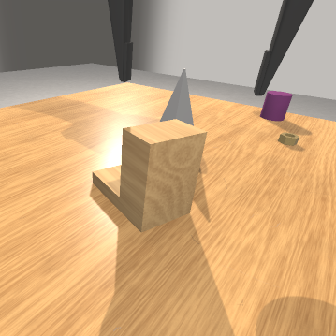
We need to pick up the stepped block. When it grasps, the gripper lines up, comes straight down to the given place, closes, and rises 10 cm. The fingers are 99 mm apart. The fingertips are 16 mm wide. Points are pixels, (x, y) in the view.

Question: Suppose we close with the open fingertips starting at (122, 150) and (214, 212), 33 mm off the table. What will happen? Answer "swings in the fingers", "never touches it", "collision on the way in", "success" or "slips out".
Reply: success
